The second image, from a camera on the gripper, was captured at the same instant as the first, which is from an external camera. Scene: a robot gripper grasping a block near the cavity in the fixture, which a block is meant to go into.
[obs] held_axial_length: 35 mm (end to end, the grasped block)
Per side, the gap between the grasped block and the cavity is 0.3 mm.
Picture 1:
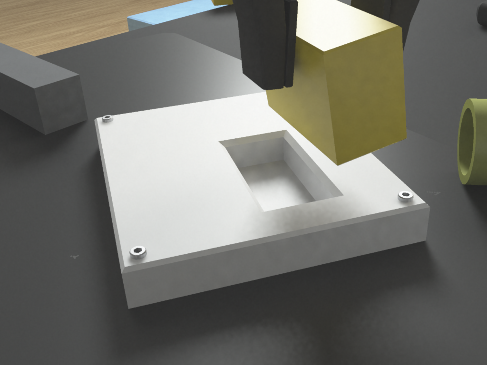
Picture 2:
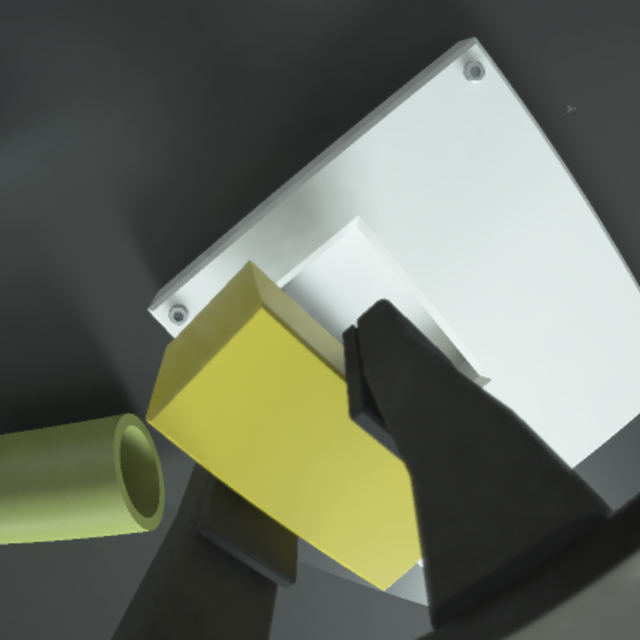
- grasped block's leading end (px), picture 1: (331, 122)
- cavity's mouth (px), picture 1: (275, 165)
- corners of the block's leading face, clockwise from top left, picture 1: (271, 107), (326, 87), (403, 139), (338, 165)
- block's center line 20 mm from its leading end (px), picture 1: (324, 64)
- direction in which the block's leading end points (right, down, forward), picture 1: [0.19, 0.81, 0.55]
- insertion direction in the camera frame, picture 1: [0.05, 0.86, 0.50]
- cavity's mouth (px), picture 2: (383, 341)
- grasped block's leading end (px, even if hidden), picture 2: (299, 384)
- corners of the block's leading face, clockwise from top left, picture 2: (249, 263), (416, 415), (343, 486), (171, 345)
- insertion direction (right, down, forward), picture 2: [-0.05, -0.22, 0.97]
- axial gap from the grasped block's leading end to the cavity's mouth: 19 mm
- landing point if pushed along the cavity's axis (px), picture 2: (297, 345)
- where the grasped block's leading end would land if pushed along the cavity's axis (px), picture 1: (329, 173)
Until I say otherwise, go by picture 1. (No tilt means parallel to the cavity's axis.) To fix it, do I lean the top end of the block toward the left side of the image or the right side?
Right side
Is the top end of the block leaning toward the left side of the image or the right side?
Left side
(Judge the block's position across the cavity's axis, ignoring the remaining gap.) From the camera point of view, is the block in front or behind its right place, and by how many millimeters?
In front, 6 mm
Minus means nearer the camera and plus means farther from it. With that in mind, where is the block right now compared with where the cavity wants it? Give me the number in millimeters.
-6 mm
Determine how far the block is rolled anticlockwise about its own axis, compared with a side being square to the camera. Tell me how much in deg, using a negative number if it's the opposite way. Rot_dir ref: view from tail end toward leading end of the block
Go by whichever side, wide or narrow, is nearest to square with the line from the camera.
26
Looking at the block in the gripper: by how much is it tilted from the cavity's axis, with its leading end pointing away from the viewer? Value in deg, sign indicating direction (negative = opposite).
4
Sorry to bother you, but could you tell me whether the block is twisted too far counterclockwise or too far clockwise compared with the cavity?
Counterclockwise
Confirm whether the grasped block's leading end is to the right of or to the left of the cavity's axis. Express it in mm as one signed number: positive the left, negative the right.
-19
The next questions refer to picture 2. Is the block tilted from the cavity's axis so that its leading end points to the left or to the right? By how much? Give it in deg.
7 degrees left
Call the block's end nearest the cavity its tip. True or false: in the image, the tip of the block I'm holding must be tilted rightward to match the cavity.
True
